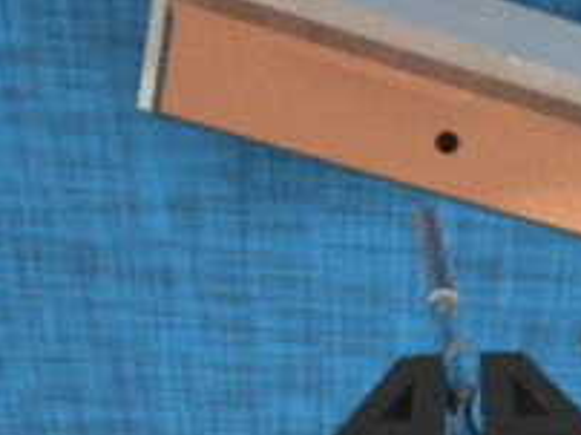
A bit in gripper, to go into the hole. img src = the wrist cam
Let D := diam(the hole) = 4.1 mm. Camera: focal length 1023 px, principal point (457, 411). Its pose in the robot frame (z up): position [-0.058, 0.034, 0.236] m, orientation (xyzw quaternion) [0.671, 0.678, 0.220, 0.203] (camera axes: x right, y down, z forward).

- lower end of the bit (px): (427, 216)
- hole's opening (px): (447, 143)
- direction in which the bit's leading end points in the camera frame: [-0.10, -0.59, 0.80]
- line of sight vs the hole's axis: 20 deg
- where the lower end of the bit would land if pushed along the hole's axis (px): (428, 130)

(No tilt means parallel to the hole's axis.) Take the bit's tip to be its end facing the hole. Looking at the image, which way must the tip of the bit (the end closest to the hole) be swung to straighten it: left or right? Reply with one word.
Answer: right

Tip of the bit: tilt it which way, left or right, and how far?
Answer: 5° to the right

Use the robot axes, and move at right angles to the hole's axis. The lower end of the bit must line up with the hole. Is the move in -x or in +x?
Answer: +x

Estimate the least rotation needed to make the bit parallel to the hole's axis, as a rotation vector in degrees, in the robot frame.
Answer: [5, -2, 0]

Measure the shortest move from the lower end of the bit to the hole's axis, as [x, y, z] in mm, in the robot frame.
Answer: [2.3, 3.4, 0.0]

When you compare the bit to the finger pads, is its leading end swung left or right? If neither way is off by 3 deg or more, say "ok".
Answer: left

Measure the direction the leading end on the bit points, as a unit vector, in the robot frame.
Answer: [-0.03, -0.09, -1.00]

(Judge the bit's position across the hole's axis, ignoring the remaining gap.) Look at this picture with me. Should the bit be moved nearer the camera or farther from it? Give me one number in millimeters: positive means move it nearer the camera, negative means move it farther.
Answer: -2.4 mm

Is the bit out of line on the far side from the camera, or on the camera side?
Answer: On the camera side, 2.4 mm.
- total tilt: 5 deg
